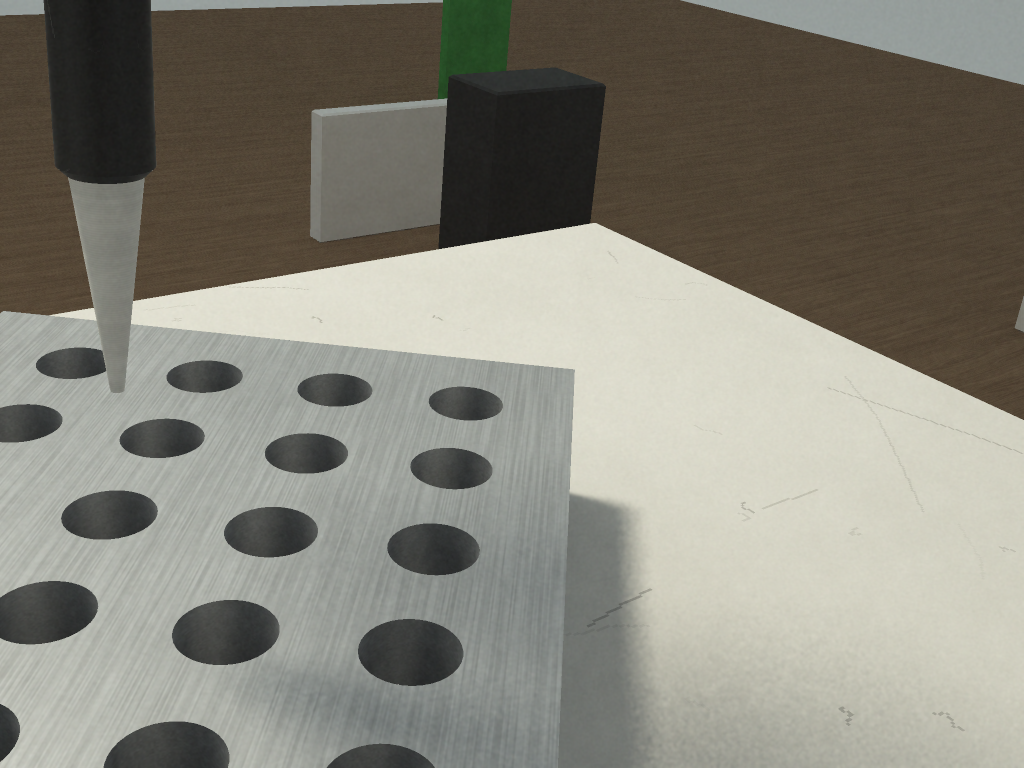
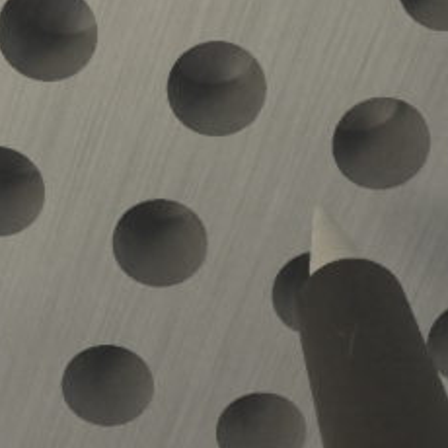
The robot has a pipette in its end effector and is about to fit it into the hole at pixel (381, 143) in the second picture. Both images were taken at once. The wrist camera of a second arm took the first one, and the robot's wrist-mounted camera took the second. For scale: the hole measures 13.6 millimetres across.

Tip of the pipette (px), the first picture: (117, 390)
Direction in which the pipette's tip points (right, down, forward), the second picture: [-0.02, -0.30, 0.95]
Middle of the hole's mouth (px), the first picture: (226, 631)
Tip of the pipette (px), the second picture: (320, 211)
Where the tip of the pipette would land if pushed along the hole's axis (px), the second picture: (297, 120)
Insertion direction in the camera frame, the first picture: [-0.08, 0.90, 0.43]

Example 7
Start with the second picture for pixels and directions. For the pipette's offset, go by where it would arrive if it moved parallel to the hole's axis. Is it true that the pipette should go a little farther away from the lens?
Yes

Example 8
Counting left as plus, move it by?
-10 mm

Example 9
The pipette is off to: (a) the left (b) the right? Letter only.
a

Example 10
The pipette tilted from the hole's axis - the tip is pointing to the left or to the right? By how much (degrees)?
Left, 1.2°
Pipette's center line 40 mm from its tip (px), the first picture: (99, 40)
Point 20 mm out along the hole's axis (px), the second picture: (403, 196)
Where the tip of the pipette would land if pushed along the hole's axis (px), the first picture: (132, 623)

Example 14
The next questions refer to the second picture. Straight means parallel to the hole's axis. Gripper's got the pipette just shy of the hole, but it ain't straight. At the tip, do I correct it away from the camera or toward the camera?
Toward

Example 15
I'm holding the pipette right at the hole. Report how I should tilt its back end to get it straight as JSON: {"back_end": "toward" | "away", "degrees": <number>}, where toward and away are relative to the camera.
{"back_end": "away", "degrees": 1.6}
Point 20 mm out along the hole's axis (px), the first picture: (223, 498)
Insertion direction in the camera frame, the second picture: [-0.01, -0.33, 0.94]
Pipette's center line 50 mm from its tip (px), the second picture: (389, 432)
